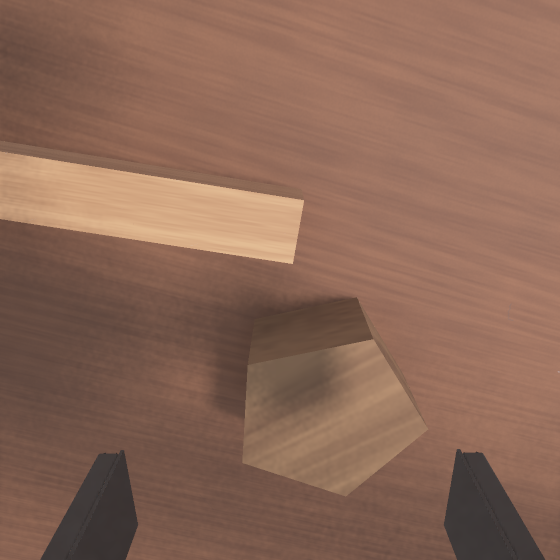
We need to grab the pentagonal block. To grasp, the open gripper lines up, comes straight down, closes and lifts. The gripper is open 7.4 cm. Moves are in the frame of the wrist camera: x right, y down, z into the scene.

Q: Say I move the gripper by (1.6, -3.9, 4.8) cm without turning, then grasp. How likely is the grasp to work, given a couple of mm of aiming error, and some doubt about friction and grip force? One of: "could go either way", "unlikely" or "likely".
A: unlikely
